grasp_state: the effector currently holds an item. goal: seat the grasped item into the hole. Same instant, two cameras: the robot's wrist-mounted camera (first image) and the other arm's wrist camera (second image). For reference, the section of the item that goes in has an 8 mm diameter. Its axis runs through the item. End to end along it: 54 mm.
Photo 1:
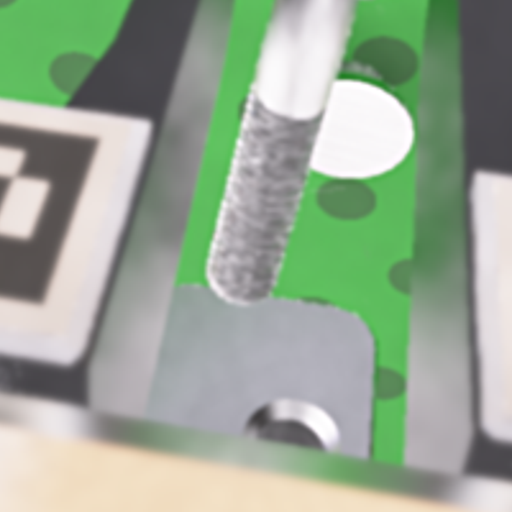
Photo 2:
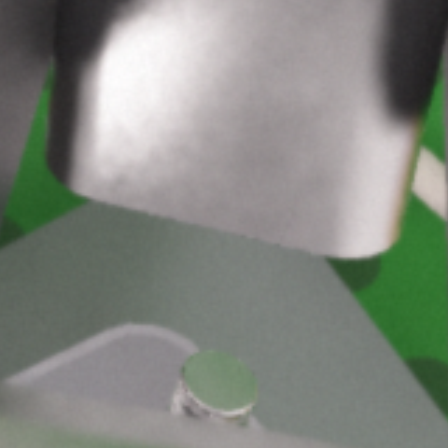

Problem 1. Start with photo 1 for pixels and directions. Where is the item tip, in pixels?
(241, 276)
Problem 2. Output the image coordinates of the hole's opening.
(290, 443)
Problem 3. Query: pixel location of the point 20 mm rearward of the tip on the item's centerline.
(276, 147)
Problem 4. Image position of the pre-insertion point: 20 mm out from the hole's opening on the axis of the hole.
(306, 333)
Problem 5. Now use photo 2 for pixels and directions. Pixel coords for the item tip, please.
(220, 380)
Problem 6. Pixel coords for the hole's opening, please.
(167, 142)
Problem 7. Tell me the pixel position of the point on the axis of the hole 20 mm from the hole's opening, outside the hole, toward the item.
(145, 312)
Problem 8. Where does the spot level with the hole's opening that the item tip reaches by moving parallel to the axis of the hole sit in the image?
(257, 157)
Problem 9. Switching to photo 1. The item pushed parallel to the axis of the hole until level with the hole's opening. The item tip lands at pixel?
(226, 427)
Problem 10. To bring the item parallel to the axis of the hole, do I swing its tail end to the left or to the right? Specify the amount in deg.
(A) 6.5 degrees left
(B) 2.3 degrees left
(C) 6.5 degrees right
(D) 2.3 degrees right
A
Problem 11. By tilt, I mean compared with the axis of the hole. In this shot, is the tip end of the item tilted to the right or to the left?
It's tilted to the left.
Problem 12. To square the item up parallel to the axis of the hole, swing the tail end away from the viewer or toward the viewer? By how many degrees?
0.6 degrees away
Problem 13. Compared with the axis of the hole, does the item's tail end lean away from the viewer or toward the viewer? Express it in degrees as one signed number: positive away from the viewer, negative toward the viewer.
-0.6
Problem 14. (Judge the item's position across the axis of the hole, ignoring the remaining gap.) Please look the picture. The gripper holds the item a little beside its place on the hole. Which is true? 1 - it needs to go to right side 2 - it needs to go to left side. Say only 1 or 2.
1
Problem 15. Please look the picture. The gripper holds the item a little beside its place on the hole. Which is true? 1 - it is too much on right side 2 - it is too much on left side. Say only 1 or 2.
2
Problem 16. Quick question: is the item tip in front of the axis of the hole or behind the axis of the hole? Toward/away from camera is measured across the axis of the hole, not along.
behind
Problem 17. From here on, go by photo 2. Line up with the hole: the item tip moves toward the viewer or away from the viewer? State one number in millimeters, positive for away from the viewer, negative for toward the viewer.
0.1
